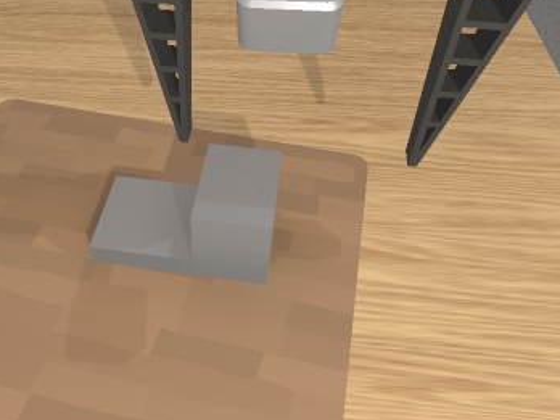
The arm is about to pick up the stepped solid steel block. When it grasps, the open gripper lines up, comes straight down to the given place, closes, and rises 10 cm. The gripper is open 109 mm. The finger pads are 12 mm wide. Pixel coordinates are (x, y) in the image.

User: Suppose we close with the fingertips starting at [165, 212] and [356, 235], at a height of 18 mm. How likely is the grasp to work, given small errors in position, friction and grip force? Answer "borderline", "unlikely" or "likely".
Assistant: likely
